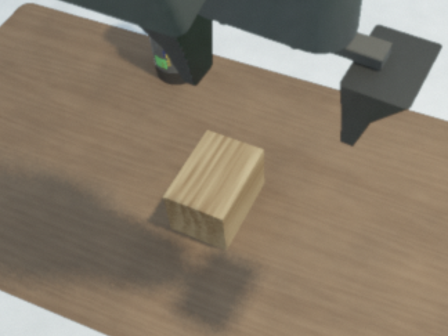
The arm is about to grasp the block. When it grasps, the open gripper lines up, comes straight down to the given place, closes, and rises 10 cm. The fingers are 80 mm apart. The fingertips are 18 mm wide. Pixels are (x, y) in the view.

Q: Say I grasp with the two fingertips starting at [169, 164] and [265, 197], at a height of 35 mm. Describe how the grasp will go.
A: It's held firmly, and lifts cleanly.
